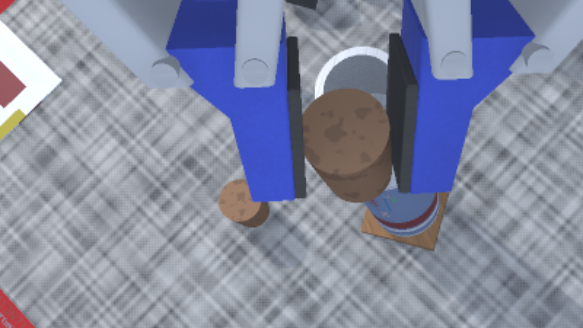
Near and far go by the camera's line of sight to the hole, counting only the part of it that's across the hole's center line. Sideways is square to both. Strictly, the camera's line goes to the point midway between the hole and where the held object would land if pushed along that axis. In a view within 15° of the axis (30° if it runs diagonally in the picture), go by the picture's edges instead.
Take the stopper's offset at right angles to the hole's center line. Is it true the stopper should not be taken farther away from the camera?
No

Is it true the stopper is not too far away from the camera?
Yes

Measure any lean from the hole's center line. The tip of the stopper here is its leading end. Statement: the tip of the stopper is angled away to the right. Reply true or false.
false

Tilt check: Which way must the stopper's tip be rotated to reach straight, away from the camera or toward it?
The tip must be rotated 2° away from the camera.
